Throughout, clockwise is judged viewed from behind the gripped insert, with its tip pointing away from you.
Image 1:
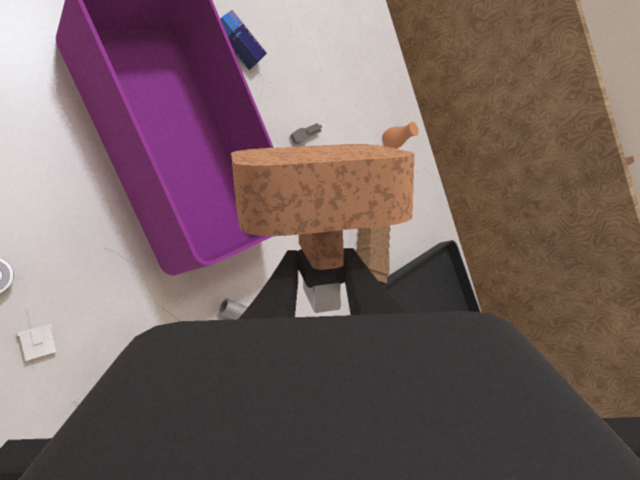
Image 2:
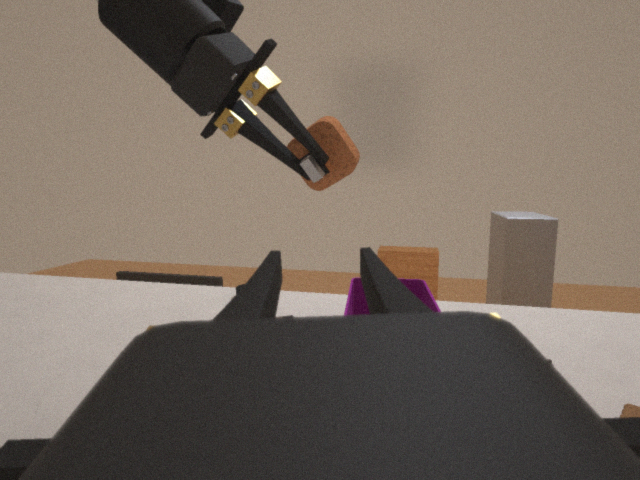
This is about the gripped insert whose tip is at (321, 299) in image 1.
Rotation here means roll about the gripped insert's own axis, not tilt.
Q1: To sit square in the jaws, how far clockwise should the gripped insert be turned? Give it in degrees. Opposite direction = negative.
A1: 12
